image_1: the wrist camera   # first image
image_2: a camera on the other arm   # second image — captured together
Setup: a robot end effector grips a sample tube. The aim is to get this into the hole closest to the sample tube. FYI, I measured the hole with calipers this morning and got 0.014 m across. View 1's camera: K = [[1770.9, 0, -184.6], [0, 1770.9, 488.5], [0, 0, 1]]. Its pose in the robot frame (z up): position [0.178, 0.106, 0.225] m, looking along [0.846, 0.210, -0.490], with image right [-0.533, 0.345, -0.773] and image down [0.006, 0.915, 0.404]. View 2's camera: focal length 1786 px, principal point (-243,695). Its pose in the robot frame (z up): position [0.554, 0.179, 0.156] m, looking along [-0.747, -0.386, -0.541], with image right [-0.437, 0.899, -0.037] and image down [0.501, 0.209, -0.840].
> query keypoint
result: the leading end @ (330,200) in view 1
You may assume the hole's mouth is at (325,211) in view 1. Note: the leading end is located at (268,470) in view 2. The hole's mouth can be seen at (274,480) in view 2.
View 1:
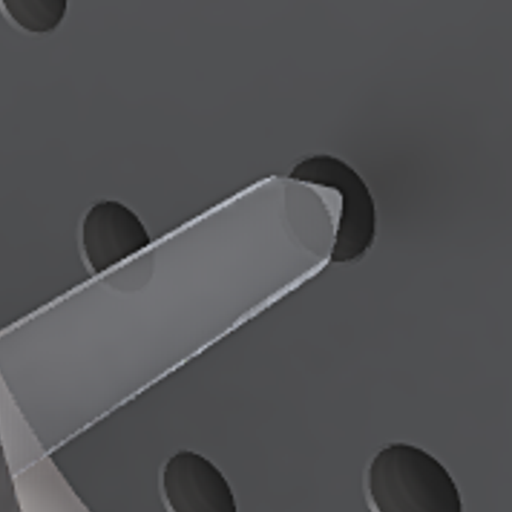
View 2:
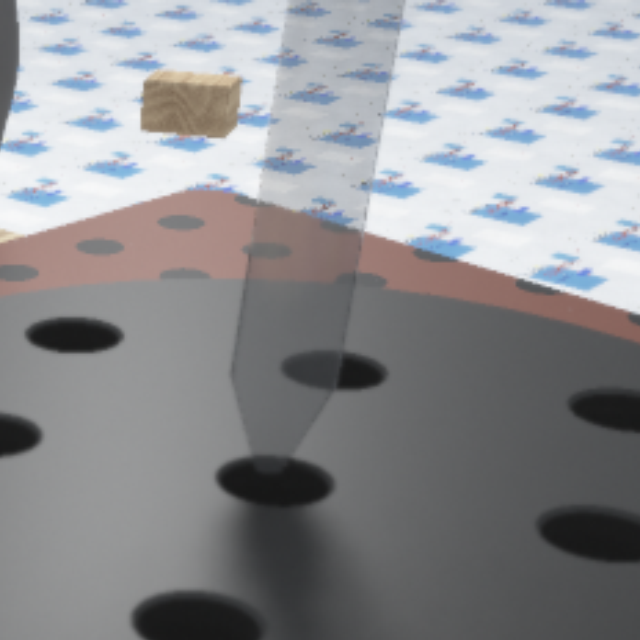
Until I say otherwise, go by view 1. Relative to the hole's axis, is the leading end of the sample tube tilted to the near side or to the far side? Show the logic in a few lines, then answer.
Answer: If it were straight, the sample tube would be seen about 42° from end-on
It's seen about 32° from end-on
Its rear end leans 42 - 32 = 10° to the near side, so its leading end points to the far side
Answer: far side
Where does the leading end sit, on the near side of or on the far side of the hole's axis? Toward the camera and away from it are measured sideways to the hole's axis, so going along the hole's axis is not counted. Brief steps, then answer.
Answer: View 1: leading end at (330,200), hole at (325,211)
View 2: leading end at (268,470), hole at (274,480)
Let g be the gap along the axis, d the offset away from view 1's camera, and s the offset downward in view 1
s ≈ -0.9 mm
In view 1 it looks -1.2 mm out along the axis: 0.68 g + 0.74 d = -1.2
In view 2 it looks 1.3 mm out along the axis: 0.9 g - 0.43 d + 0.03 s = 1.3
Solving: g = 0.5 mm, d = -2.1 mm
Answer: near side
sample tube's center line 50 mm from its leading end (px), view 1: (111,337)
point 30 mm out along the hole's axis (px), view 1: (166,293)
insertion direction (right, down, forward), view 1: [0.77, -0.40, 0.49]
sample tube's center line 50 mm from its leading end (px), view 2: (334,70)
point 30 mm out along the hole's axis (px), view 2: (304,258)
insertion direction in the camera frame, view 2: [0.04, 0.84, 0.54]
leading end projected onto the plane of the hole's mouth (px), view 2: (267,473)
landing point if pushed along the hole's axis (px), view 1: (333,199)
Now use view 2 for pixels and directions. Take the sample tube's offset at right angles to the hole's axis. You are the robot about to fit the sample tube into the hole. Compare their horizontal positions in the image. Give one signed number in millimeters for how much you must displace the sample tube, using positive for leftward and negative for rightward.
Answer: -1.0 mm
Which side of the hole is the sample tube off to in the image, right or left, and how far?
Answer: Left, 1.0 mm
